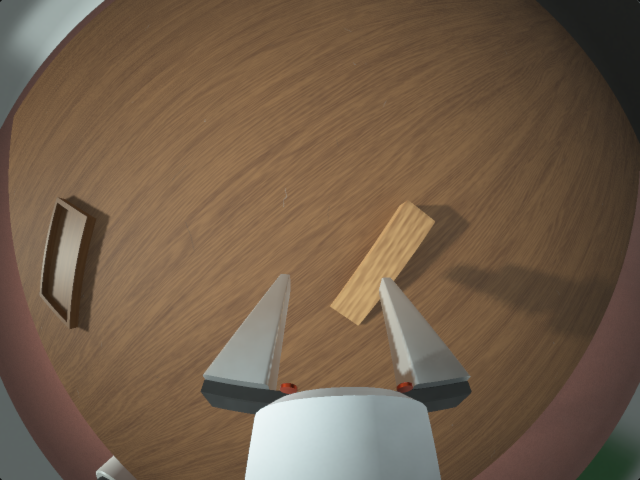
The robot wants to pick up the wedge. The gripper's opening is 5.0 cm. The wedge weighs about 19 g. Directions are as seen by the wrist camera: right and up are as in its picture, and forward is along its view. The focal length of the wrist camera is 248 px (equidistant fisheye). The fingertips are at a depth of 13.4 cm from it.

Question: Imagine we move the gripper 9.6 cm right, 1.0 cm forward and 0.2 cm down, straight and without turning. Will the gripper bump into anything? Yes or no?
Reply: No

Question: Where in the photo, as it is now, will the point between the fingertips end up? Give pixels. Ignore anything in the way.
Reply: (474, 277)

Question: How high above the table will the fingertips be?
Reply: 4.7 cm

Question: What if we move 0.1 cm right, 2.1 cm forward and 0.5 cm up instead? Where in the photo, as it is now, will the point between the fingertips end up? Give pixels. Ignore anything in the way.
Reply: (335, 270)

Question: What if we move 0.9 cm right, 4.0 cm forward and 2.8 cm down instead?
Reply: (344, 311)

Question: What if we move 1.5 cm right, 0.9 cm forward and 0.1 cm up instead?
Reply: (359, 278)
